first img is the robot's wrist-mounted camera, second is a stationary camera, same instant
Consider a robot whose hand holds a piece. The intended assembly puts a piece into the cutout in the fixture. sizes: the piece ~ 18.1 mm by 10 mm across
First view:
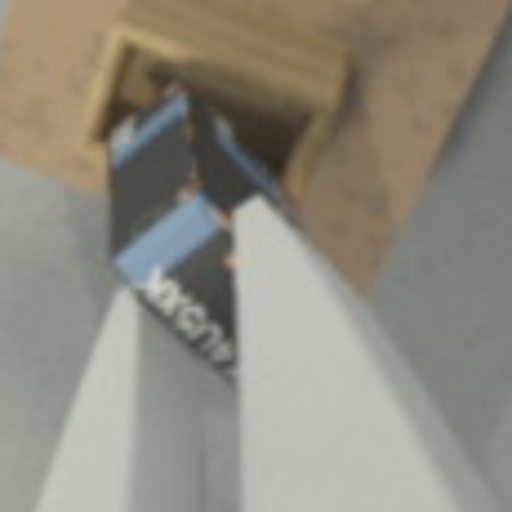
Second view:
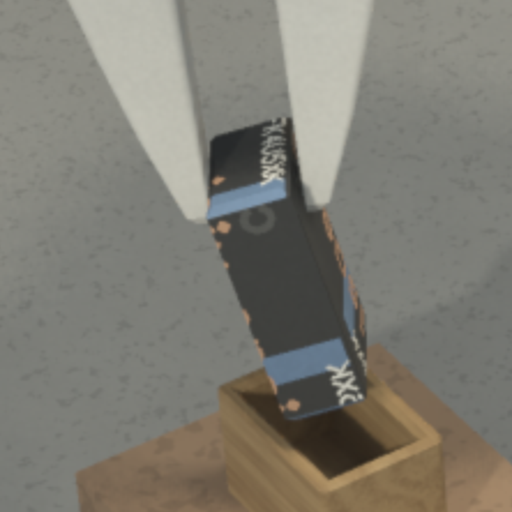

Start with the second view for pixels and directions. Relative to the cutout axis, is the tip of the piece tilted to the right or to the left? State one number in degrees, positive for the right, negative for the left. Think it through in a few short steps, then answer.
Tip at (328, 373)
30 mm back along its center line: (248, 164)
If it were straight, that would be at (309, 166)
The difference has a component of 61.2 px to the left
At about 8.75 px/mm, that's 61.2 / 8.75 = 7.0 mm
Its rear end leans asin(7.0 / 30) = 13° that way, so its tip points to the right
Answer: 13
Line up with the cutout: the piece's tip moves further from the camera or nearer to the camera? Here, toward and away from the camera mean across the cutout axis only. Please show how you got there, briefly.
The second view: tip at (328, 373), cutout at (328, 411)
The first view: tip at (202, 165), cutout at (200, 131)
Let g be the gap along the axis, d the offset away from the second view's camera, and s the offset to the right in the second view
s ≈ 0.4 mm
In the second view it looks 4.5 mm out along the axis: 0.79 g + 0.61 d = 4.5
In the first view it looks 1.5 mm across the axis (right is positive): 0.89 d - 0.46 s = 1.5
Solving: g = 4.2 mm, d = 1.9 mm
Answer: Nearer
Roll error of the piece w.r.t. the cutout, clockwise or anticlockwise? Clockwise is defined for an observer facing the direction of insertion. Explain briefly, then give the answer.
Across its tip, its midline runs from (295, 382) to (361, 364)
Matched to the cutout, that would run from (300, 390) to (356, 356)
So it's rolled about 30° clockwise
Answer: Clockwise
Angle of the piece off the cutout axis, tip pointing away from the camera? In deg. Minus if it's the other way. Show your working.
If it were straight, the piece would be seen about 53° from end-on
It's seen about 59° from end-on
Its rear end leans 59 - 53 = 6° further from the camera, so its tip points nearer to the camera
Answer: -6
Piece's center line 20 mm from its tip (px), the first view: (215, 250)
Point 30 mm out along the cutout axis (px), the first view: (139, 282)
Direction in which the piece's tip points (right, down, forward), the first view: [-0.06, -0.44, 0.90]
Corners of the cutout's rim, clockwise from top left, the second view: (238, 388), (328, 350), (419, 435), (328, 475)
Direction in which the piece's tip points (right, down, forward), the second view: [0.26, 0.82, 0.51]
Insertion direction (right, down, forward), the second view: [0.02, 0.81, 0.59]
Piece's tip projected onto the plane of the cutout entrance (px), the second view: (331, 401)
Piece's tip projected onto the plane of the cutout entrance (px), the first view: (209, 146)
